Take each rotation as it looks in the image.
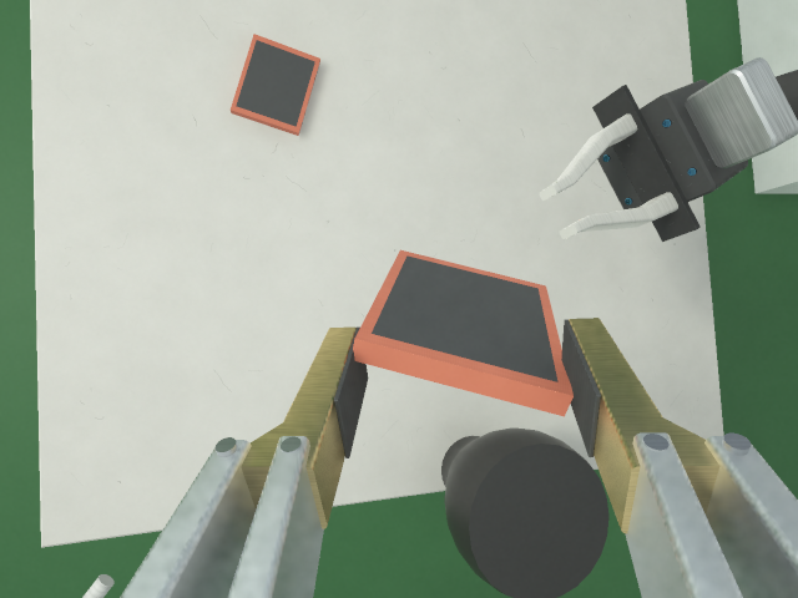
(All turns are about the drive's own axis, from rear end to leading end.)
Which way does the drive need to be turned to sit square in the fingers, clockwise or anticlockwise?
Anticlockwise

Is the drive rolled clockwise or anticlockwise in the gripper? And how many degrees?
Clockwise, 16 degrees
